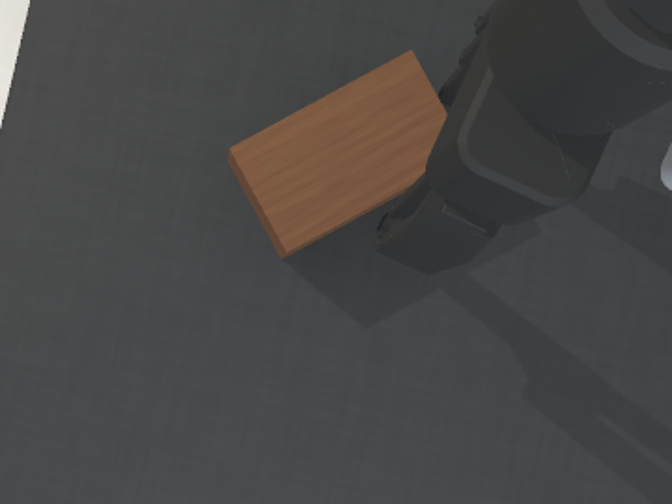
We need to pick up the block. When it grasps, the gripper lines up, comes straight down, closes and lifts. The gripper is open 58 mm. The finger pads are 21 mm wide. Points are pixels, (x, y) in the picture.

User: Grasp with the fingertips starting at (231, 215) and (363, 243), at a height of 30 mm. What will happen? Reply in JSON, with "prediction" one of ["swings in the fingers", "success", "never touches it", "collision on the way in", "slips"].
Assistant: {"prediction": "never touches it"}
